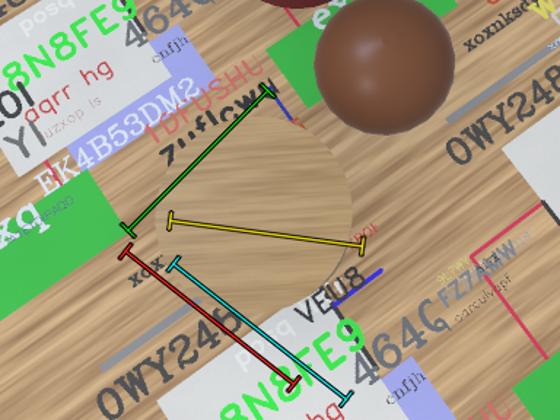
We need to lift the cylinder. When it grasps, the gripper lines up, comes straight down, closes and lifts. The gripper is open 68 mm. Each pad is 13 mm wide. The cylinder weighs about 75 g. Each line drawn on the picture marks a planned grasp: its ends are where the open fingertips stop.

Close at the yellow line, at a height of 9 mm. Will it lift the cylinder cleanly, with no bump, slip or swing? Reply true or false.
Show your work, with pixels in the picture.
Open fingertips: [170, 220] and [362, 246]
Way in: clear.
The fingers overlap it by 39 mm from their tips.
Width at the pads: 56 mm
Once gripped, the pads press on it head-on.
Weight: about 75 g
Center of mass: [263, 218], 4 mm horizontally from the middle of where it's gripped
The pads can hold that.
Answer: true
